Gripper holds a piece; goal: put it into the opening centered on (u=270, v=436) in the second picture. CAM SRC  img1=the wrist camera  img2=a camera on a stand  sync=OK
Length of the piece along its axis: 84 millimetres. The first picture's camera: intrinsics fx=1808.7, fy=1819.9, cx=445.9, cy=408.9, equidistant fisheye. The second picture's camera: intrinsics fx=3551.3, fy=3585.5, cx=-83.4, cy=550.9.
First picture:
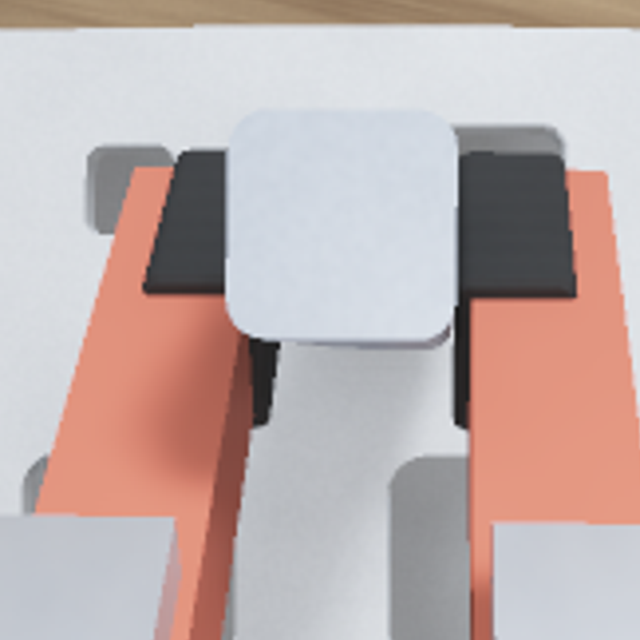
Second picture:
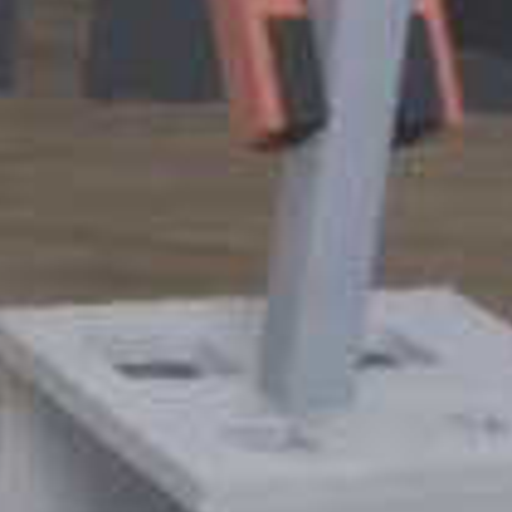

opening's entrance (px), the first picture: (499, 190)
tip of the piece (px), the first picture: (388, 284)
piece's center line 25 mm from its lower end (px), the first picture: (379, 273)
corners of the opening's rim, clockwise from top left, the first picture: (435, 125), (563, 127), (563, 255), (434, 254)
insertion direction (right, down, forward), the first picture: [-0.01, -0.01, 1.00]
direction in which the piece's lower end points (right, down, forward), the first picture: [0.00, -0.03, 1.00]
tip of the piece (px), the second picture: (303, 396)
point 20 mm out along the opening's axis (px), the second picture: (286, 318)
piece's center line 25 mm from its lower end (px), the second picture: (324, 250)
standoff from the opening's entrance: 3 mm
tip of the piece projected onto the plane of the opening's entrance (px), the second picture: (301, 410)
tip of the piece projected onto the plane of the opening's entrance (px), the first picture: (389, 286)

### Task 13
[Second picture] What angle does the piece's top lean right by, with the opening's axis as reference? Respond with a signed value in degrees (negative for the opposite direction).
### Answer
0

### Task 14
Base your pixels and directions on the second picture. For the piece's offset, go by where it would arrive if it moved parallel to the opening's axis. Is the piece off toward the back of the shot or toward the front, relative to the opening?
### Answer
Toward the back

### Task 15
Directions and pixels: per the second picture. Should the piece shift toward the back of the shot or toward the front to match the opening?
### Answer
Toward the front

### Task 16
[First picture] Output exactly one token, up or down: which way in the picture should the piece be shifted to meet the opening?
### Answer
up

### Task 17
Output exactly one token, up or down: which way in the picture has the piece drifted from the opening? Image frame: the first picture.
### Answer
down
